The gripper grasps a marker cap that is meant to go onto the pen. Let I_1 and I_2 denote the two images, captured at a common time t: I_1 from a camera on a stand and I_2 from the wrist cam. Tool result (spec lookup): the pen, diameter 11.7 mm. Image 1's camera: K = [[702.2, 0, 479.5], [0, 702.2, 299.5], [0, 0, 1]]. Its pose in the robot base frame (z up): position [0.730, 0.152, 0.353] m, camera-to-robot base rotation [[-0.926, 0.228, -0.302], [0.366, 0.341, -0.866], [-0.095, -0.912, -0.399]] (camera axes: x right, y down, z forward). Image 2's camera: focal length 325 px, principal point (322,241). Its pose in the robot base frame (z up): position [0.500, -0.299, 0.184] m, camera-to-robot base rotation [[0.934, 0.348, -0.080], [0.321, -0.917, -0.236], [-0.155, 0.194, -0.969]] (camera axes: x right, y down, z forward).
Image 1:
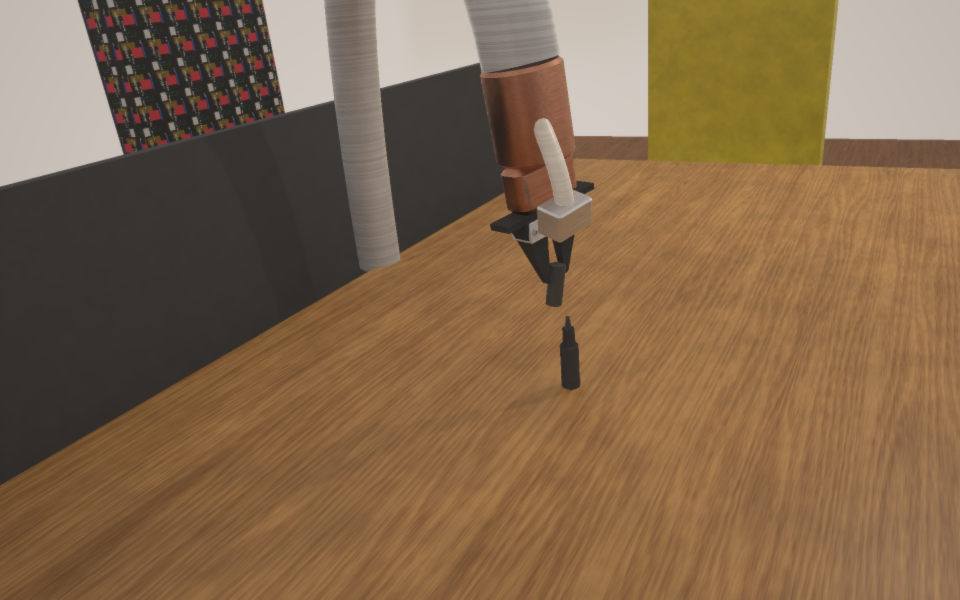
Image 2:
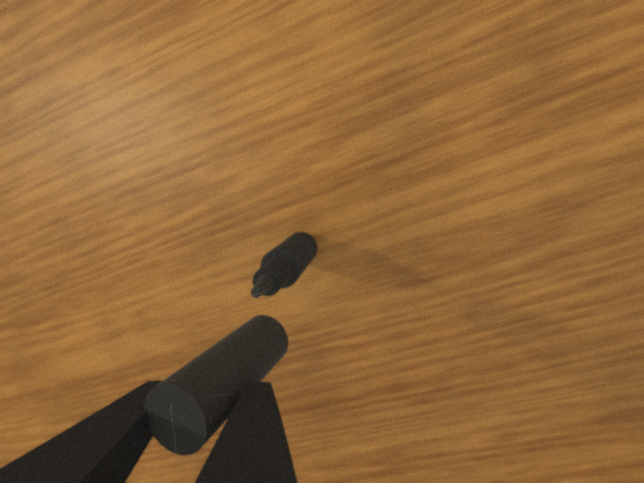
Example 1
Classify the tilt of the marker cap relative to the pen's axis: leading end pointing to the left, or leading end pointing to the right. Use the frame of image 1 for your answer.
left
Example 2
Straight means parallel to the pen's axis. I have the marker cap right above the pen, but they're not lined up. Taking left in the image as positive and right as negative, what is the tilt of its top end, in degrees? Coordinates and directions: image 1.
-8°
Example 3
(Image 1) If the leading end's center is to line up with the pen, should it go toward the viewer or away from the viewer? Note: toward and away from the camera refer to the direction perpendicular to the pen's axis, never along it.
toward
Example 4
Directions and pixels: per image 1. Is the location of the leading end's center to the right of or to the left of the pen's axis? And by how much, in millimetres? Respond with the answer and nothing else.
left, 11.5 mm
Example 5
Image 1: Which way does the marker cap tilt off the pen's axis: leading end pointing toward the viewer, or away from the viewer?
toward
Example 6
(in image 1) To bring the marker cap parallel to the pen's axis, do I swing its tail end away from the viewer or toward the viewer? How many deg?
toward, 5 degrees
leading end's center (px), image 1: (553,304)
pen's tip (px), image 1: (567,316)
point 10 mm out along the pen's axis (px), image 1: (567,306)
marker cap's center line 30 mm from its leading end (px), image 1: (557,271)
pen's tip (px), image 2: (255,292)
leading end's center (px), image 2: (266,338)
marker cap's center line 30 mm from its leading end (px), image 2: (195,400)
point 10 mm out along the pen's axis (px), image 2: (243,304)
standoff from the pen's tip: 12.1 mm
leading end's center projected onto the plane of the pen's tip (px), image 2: (278,320)
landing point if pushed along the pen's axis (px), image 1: (554,316)
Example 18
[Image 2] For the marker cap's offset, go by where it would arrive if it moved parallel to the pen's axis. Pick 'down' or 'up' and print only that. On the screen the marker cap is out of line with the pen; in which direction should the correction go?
up
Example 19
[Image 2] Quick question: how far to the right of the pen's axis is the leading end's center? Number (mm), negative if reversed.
7.2
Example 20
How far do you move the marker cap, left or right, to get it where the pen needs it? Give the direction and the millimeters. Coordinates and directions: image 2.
7.2 mm left
